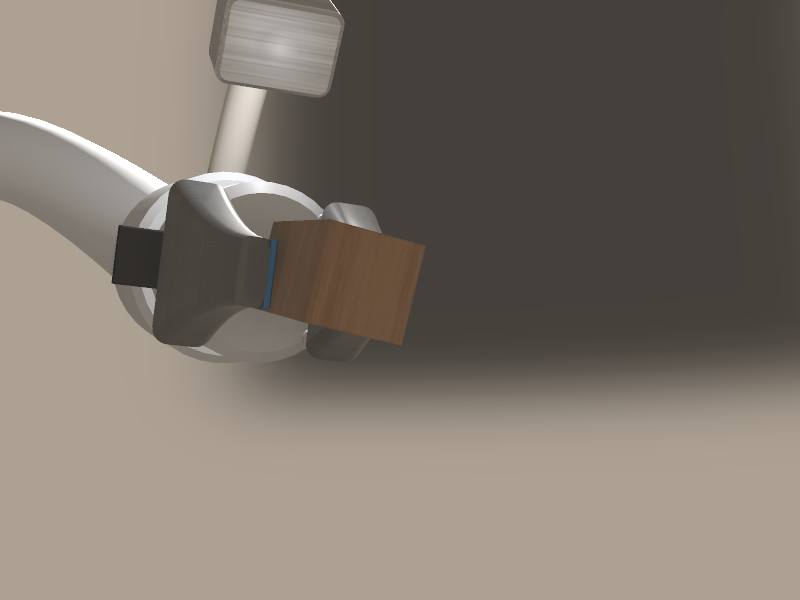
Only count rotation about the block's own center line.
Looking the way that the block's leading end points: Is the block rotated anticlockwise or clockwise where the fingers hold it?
Anticlockwise
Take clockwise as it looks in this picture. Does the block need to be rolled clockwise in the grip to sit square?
No
